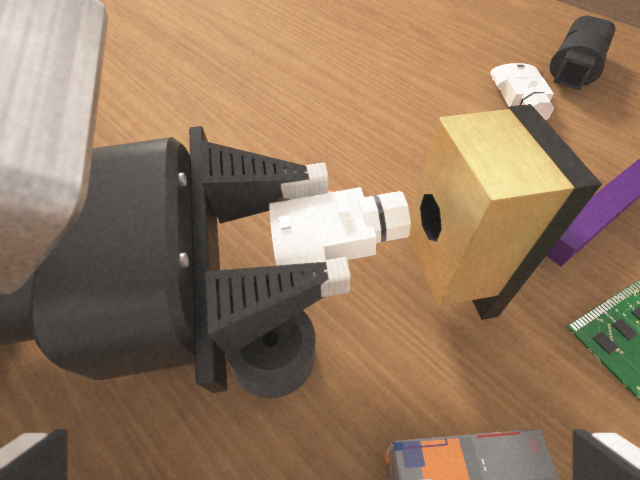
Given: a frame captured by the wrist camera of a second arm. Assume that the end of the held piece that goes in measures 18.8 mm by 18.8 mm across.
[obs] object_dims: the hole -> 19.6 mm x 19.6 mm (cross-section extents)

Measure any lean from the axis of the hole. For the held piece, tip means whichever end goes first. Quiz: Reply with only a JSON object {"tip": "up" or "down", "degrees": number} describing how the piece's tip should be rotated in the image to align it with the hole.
{"tip": "down", "degrees": 2}
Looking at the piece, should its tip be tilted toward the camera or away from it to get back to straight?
away
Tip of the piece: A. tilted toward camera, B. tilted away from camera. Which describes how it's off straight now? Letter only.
A
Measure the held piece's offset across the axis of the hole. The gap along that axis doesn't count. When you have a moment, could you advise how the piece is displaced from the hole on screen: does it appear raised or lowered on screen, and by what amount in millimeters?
Raised, 3 mm
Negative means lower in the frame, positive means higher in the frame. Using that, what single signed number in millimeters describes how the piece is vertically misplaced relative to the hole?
+3 mm
